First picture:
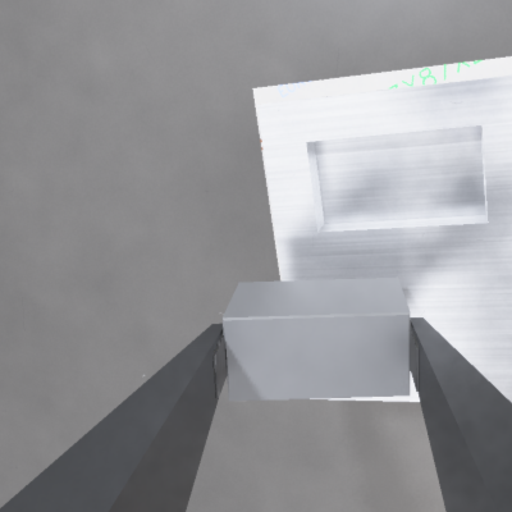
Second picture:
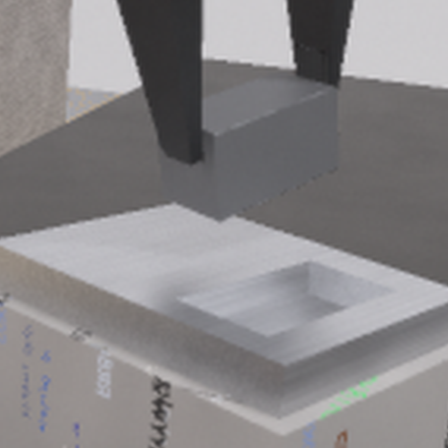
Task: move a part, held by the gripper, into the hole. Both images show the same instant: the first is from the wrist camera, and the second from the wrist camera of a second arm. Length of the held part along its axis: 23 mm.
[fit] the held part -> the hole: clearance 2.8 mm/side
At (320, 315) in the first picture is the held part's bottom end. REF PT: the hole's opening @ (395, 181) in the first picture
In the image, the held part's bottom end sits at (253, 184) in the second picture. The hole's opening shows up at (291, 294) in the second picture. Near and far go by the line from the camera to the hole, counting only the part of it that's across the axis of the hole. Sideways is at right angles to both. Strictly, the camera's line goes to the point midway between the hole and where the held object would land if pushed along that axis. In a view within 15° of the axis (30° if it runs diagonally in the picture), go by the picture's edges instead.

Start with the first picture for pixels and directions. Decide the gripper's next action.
Swing the part's back end 11° left and 7° away from the camera, pivoting on its leading end. Roll it 5° counterclockwise, as seen from its back end. Move the part 39 mm toward the camera. Then push it straight in.
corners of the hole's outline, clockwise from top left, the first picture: (306, 142), (482, 125), (488, 222), (317, 232)
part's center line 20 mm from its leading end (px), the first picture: (318, 352)
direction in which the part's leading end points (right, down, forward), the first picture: [0.00, -0.20, 0.98]
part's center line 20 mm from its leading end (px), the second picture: (249, 110)
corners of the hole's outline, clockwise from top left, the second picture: (176, 299), (310, 260), (398, 290), (268, 336)
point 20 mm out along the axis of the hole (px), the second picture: (300, 210)
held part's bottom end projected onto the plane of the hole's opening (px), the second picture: (247, 241)
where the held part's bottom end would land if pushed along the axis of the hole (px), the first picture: (332, 292)
